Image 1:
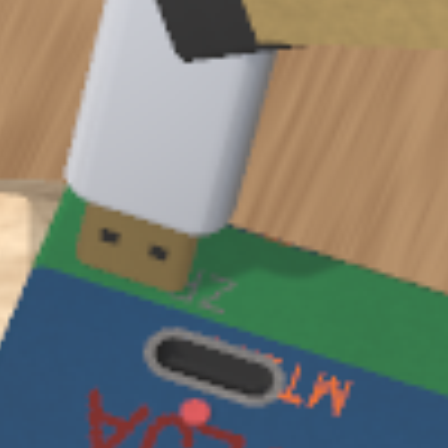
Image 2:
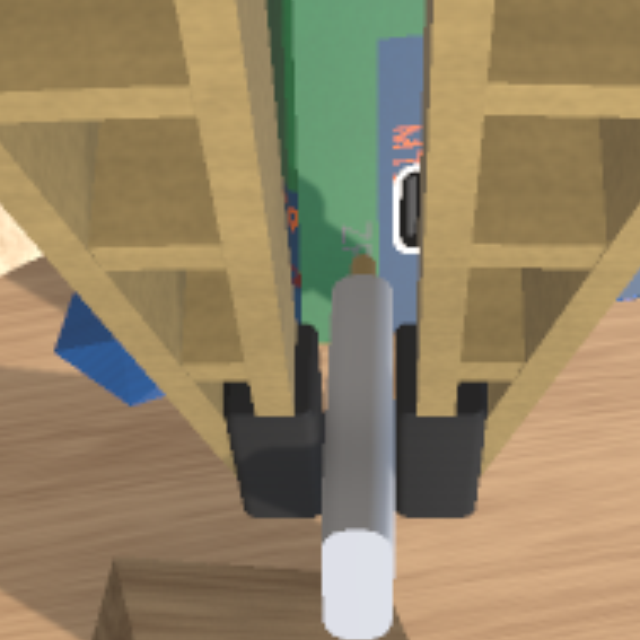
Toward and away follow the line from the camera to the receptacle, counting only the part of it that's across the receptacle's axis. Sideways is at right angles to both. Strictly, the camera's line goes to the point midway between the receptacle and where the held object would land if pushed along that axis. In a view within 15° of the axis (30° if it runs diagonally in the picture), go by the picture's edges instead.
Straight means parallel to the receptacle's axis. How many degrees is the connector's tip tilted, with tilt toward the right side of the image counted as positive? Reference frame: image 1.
-3.4°
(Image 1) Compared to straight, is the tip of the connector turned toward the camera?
Yes
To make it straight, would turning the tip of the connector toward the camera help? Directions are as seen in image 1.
No
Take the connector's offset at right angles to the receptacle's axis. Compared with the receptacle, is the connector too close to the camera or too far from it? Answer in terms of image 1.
Too far
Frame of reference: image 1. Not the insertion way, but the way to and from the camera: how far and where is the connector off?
6.7 mm too far from the camera
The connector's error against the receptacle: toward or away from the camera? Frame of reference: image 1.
Away
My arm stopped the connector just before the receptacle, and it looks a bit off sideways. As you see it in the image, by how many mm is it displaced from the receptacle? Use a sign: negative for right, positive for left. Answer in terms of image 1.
+7.0 mm
